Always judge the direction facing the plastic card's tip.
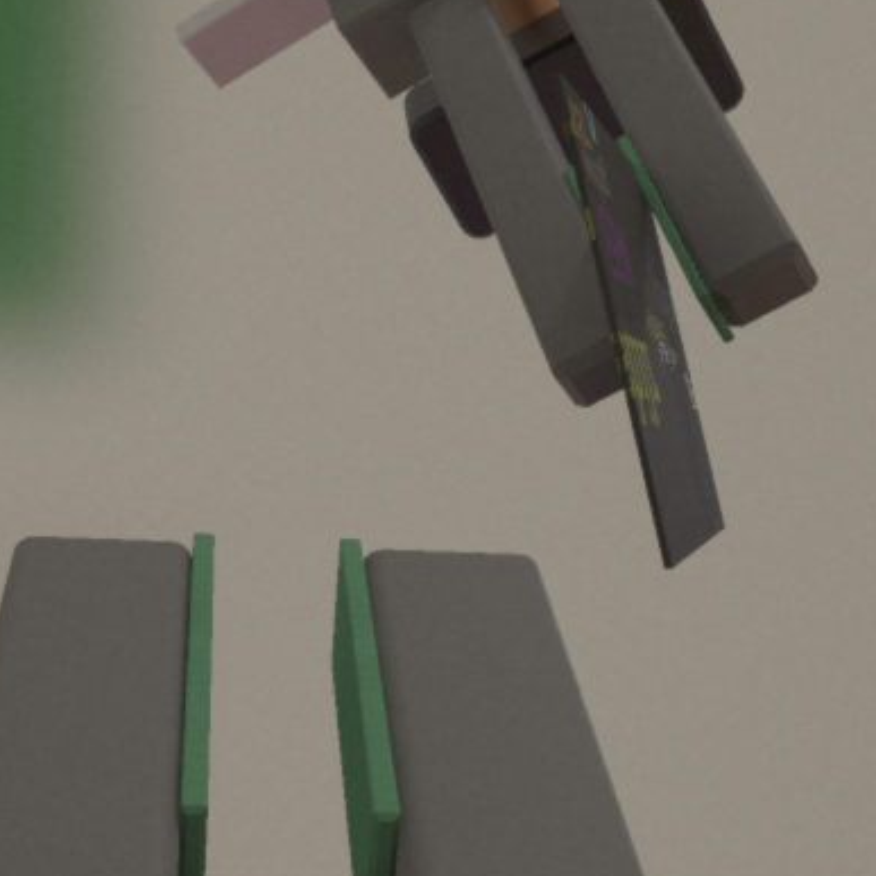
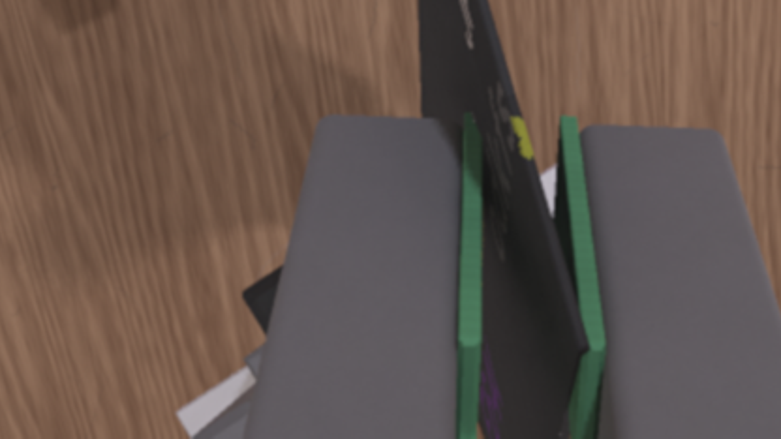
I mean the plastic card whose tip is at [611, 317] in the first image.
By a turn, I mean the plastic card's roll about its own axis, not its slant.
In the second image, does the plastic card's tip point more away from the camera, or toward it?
away

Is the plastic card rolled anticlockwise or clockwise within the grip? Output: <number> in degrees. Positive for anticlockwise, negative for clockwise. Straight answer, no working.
-15
